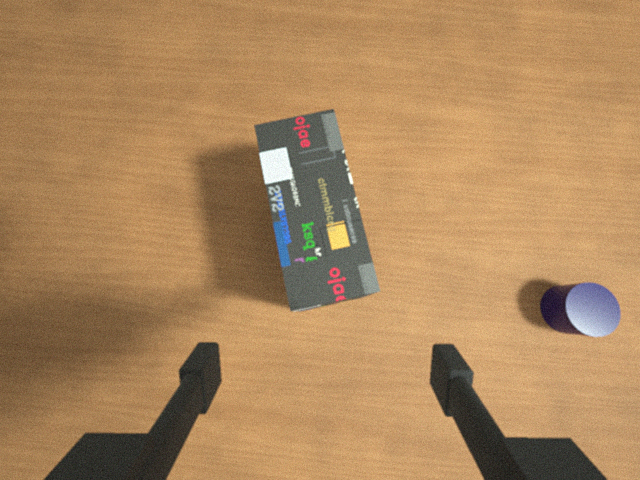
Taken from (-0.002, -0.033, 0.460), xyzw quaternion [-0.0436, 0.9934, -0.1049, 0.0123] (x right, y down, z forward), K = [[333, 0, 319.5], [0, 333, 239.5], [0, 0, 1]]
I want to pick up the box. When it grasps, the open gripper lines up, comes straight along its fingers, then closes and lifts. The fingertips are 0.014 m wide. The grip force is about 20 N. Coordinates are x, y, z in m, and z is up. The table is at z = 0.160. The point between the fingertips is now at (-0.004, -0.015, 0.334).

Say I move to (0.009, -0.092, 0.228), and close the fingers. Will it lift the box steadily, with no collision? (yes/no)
yes
